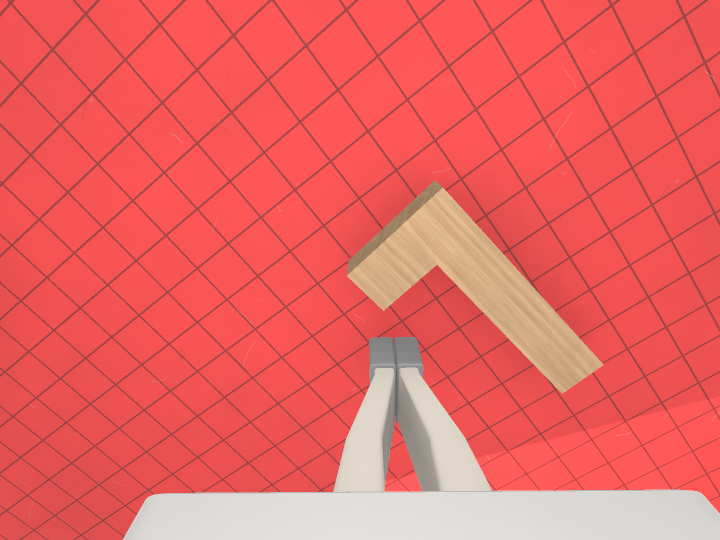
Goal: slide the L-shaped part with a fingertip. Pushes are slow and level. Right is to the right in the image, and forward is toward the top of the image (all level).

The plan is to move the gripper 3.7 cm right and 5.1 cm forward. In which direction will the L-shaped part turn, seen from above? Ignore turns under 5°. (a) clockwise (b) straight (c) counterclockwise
a

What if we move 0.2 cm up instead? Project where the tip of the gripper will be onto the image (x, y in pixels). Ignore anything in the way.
(393, 367)
